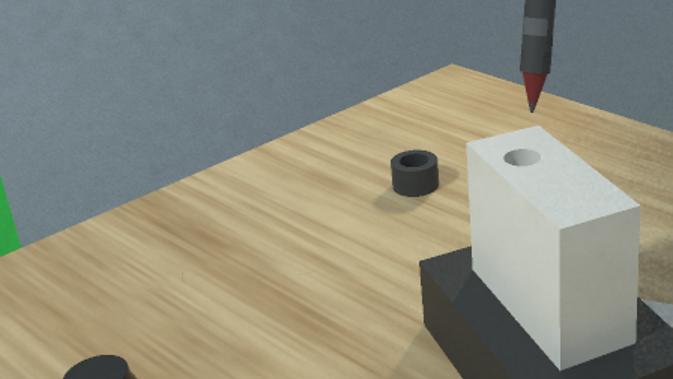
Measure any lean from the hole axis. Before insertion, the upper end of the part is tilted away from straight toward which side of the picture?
Right
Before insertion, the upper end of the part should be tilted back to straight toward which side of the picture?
Left
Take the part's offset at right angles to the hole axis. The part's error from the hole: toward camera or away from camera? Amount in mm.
Toward camera, 4.5 mm.
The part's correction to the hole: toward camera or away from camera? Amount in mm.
Away from camera, 4.5 mm.
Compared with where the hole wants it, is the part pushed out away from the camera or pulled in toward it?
Pulled in
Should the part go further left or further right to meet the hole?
left
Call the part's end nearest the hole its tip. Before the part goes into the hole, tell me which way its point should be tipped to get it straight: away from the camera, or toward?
Away
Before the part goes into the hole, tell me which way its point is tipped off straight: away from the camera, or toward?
Toward
